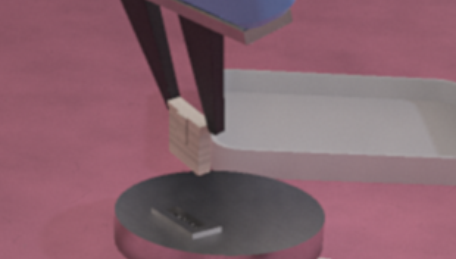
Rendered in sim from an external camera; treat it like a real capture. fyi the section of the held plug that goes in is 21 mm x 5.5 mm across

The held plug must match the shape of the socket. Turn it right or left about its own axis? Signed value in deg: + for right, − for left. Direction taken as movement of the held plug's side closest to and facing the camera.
0
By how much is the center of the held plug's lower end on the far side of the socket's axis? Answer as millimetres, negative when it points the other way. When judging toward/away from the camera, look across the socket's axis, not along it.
5
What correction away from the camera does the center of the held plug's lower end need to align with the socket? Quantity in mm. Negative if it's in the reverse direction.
-5
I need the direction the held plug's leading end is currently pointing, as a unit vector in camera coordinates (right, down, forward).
[-0.10, 0.80, 0.60]
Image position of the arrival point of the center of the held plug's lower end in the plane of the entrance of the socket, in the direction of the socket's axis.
(187, 212)
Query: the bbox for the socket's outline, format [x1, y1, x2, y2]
[165, 206, 207, 228]
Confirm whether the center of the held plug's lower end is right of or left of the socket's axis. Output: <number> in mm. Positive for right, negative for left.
0
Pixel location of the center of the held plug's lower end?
(189, 161)
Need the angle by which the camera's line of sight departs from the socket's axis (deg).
66°
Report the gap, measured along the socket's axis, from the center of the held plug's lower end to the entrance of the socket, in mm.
23 mm
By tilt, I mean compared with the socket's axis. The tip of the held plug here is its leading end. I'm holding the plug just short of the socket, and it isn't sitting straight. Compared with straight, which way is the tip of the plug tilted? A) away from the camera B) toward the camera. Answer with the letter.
A
